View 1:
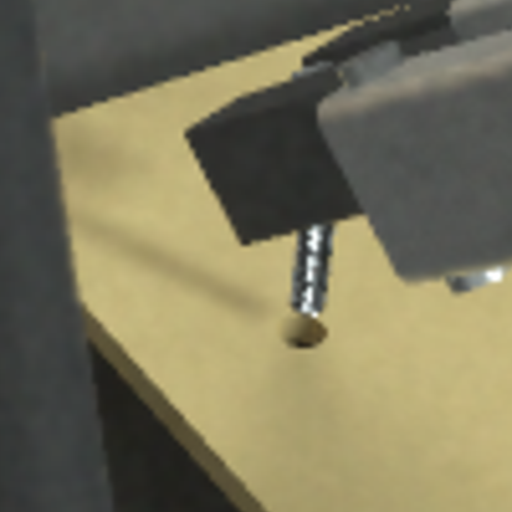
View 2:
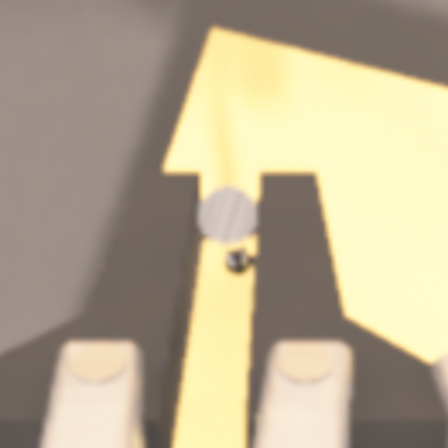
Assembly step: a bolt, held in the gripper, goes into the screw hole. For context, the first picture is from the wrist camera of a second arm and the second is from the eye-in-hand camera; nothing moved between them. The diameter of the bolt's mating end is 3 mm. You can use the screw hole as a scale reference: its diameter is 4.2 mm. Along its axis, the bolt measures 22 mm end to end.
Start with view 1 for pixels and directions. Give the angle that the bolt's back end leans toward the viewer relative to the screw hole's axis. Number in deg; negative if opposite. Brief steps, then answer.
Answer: Lower end at (307, 305)
10 mm back along its center line: (318, 209)
If it were straight, that would be at (317, 209)
The difference has a component of 0.1 px away from the viewer
At about 7.83 px/mm, that's 0.1 / 7.83 = 0.0 mm
Its back end leans asin(0.0 / 10) = 0° that way
Final answer: 0

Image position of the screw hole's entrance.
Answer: (301, 331)

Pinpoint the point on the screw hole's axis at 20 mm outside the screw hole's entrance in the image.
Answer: (322, 138)

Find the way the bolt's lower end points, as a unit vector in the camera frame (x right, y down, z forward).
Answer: [0.01, 0.83, 0.56]

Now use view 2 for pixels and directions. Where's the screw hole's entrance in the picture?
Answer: (238, 260)

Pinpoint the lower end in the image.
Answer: (237, 257)

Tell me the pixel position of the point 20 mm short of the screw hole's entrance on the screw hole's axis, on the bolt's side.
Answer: (229, 223)

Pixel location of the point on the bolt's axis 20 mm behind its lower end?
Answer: (228, 219)

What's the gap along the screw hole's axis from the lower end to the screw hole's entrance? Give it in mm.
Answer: 2.9 mm

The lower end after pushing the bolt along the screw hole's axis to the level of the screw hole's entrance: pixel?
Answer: (238, 262)

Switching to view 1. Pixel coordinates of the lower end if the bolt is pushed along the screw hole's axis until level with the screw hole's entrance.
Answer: (304, 332)
